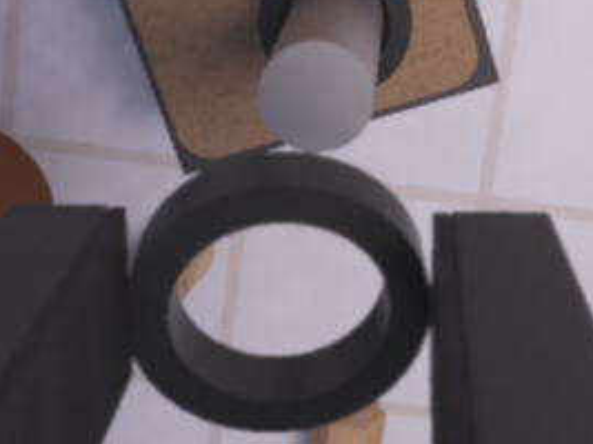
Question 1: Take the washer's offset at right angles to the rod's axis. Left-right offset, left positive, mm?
-1 mm
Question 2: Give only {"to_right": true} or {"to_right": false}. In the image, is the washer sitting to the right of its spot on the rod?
{"to_right": true}
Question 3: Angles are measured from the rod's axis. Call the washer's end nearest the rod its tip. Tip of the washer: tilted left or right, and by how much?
Left by 9°
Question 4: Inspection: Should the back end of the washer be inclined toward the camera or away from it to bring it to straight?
The back end should be inclined 8° toward the camera.
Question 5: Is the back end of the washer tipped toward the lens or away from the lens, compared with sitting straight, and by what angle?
Away from the lens, 8°
